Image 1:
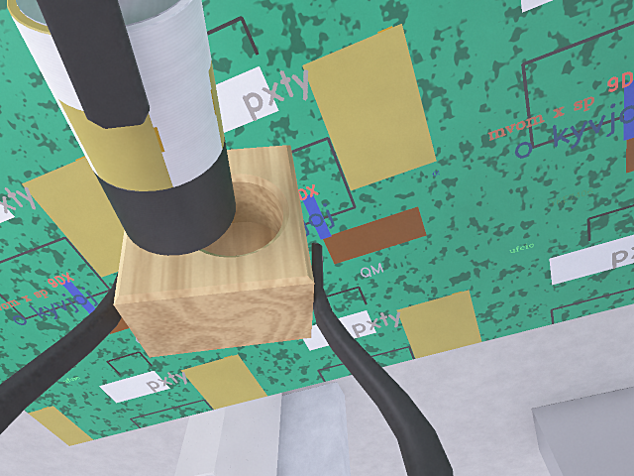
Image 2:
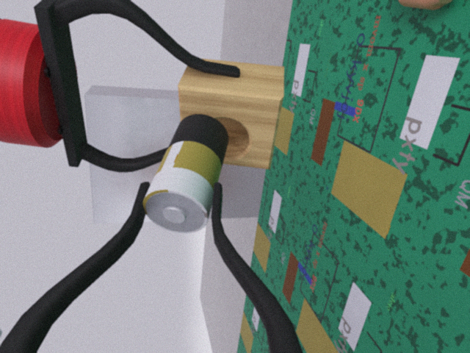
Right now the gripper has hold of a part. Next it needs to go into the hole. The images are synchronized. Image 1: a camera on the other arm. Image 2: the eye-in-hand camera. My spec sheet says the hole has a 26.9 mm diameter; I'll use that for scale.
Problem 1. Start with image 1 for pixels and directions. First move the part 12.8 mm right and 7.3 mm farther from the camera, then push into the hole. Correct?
Yes. It's already straight, so go ahead.
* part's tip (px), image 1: (180,210)
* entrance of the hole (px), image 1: (234,212)
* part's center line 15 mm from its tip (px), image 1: (165,164)
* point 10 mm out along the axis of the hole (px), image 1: (229,186)
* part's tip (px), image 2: (203,136)
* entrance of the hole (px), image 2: (224,140)
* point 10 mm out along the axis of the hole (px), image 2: (222,152)
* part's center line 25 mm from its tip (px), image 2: (190,170)
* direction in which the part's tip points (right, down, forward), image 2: [0.16, -0.70, 0.70]
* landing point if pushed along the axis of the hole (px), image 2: (207,121)
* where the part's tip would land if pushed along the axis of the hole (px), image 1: (191,243)
